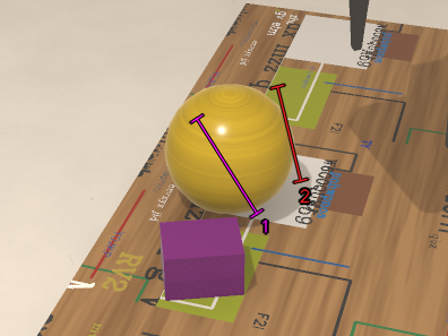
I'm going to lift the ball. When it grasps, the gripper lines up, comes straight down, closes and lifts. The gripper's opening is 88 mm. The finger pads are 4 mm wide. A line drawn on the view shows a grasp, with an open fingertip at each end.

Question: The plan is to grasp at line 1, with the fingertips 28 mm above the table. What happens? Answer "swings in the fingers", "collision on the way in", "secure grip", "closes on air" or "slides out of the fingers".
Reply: secure grip
